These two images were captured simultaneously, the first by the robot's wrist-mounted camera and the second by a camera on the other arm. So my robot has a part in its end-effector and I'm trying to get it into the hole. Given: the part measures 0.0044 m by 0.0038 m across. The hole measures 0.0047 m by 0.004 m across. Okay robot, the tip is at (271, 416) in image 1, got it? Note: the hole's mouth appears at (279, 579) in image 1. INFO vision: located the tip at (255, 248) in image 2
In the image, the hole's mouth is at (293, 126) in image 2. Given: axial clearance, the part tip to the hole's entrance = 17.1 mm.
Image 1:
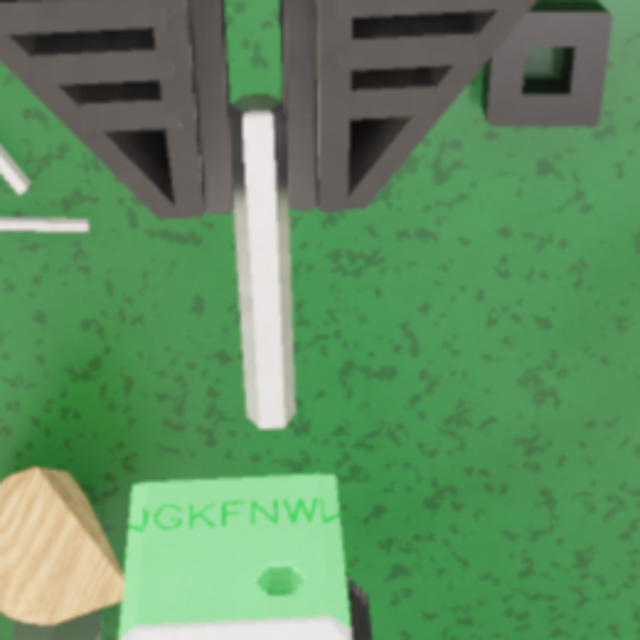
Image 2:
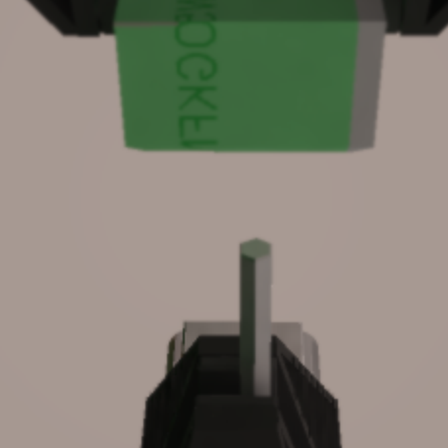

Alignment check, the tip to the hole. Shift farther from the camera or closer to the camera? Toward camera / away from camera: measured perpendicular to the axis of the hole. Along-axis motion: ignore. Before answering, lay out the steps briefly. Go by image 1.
Image 1: tip at (271, 416), hole at (279, 579)
Image 2: tip at (255, 248), hole at (293, 126)
Let g be the gap along the axis, d the offset away from image 1's camera, and s the offset to the right in image 1
s ≈ 0.1 mm
In image 1 it looks 14.8 mm out along the axis: 0.7 g + 0.71 d = 14.8
In image 2 it looks -3.9 mm across the axis (right is positive): -1.0 d + 0.04 s = -3.9
Solving: g = 17.2 mm, d = 3.9 mm
=> Closer
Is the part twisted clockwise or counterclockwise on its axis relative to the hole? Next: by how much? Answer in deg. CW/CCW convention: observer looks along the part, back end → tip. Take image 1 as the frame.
Counterclockwise, 2 degrees
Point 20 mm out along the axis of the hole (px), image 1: (270, 418)
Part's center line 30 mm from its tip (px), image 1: (256, 112)
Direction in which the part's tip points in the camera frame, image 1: [0.04, 0.78, 0.62]
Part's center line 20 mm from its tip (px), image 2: (255, 366)
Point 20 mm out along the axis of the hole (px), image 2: (288, 266)
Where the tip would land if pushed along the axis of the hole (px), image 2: (257, 126)
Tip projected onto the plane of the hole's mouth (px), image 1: (278, 551)
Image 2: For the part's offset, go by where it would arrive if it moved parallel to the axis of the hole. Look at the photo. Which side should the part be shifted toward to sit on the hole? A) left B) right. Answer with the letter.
B
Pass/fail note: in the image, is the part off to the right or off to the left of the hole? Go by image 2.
Off to the left
